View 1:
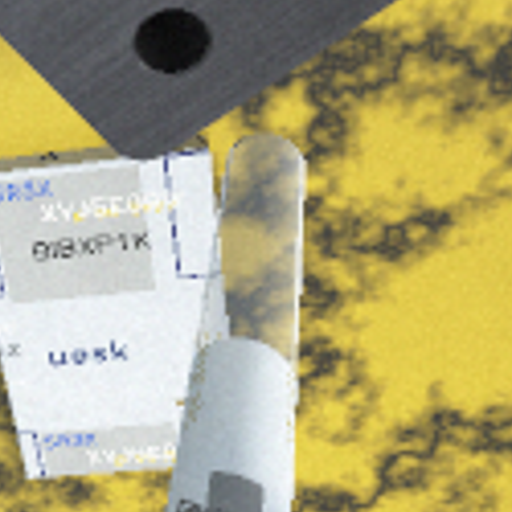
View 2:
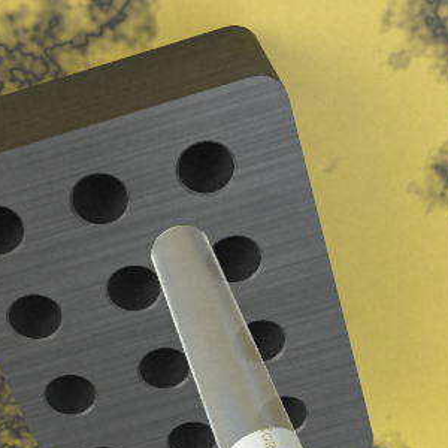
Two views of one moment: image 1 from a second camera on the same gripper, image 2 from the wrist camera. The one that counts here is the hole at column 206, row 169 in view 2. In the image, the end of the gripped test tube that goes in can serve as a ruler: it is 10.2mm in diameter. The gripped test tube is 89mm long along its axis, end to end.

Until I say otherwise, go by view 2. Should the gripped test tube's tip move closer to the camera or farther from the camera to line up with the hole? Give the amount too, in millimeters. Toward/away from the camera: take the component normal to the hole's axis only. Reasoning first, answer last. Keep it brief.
View 2: tip at (178, 246), hole at (206, 169)
View 1: tip at (265, 163), hole at (172, 43)
Let g be the gap along the axis, d the offset away from view 2's camera, and s the offset to the right in view 2
s ≈ -7.8 mm
In view 2 it looks 11.9 mm out along the axis: 0.42 g + 0.91 d + 0.05 s = 11.9
In view 1 it looks 18.4 mm out along the axis: 0.5 g - 0.82 d + 0.29 s = 18.4
Solving: g = 36.1 mm, d = -3.2 mm
=> Farther, 3.2 mm

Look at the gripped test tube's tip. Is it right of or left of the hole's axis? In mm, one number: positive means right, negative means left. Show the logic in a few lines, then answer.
Tip at (178, 246), hole at (206, 169)
Gap along the axis ≈ 36.3 mm
Pushed straight in, it lands at (167, 162)
Its miss has a component of 36.8 px left
Scale that way ≈ 4.7 px/mm
Offset = 36.8 / 4.7 = 7.8 mm
=> -7.8

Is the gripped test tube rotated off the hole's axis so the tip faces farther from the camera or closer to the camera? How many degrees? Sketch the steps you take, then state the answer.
Tip at (178, 246)
30 mm back along its center line: (230, 375)
If it were straight, that would be at (192, 352)
The difference has a component of 34.3 px farther from the camera
At about 5.7 px/mm, that's 34.3 / 5.7 = 6.0 mm
Its tail end leans asin(6.0 / 30) = 12° that way, so its tip points closer to the camera
=> Closer, 12 degrees

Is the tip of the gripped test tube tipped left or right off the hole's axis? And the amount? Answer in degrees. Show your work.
Tip at (178, 246)
30 mm back along its center line: (230, 375)
If it were straight, that would be at (192, 352)
The difference has a component of 32.9 px right
At about 7.06 px/mm, that's 32.9 / 7.06 = 4.7 mm
Its tail end leans asin(4.7 / 30) = 9° that way, so its tip points left
=> Left, 9 degrees

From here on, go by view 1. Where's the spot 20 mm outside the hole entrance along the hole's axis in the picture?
(187, 108)

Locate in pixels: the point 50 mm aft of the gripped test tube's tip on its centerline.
(237, 423)

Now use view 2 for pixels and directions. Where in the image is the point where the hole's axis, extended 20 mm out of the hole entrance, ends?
(216, 211)

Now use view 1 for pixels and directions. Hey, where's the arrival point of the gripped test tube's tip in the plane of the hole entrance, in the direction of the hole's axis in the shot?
(223, 34)
